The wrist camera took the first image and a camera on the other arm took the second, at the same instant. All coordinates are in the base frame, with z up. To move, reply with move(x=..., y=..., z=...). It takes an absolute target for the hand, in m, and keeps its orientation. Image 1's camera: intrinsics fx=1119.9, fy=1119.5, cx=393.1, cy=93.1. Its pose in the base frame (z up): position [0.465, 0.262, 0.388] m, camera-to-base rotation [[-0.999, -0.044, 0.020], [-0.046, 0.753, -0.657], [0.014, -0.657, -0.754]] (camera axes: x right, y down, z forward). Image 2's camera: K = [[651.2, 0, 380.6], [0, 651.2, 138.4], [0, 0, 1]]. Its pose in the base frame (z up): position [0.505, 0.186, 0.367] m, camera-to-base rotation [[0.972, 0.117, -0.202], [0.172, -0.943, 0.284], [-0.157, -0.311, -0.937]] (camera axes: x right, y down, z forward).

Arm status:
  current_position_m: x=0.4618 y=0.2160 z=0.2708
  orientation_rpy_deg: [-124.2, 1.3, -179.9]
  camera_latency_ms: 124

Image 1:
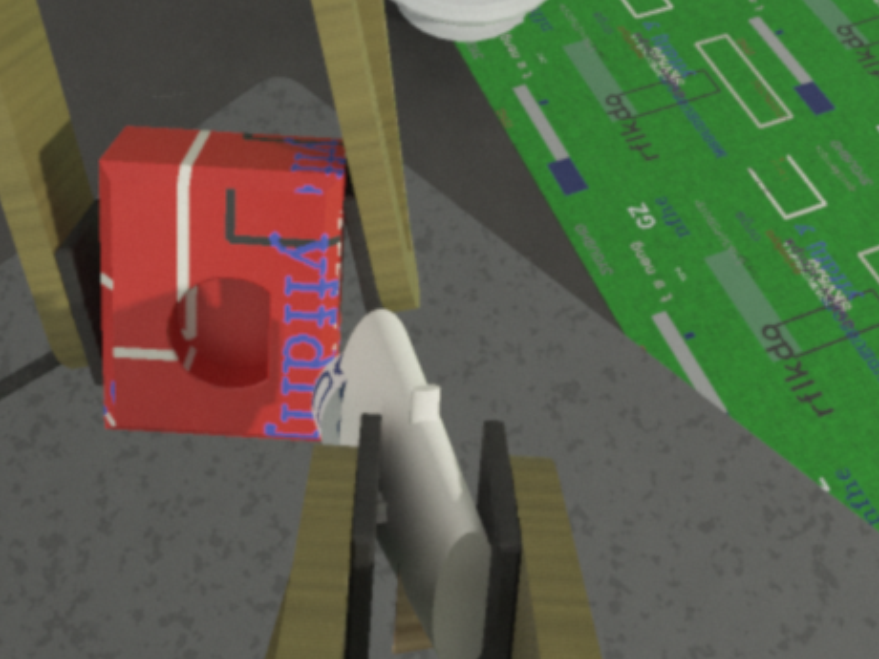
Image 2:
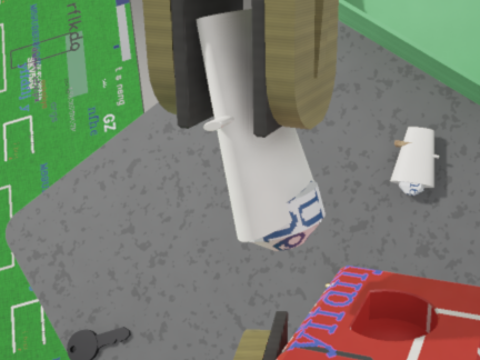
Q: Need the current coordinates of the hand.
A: x=0.4618 y=0.2160 z=0.2708
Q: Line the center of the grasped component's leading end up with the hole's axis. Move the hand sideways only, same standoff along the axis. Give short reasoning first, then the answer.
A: Now at x=0.4618 y=0.2160 z=0.2708
Move by x=0.0180 y=0.0003 z=0.0000
x: 0.4618 + 0.0180 = 0.4798
y: 0.2160 + 0.0003 = 0.2163
z: 0.2708 + 0.0000 = 0.2708
Answer: move(x=0.4798, y=0.2163, z=0.2708)
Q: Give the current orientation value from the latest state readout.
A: [-124.2, 1.3, -179.9]
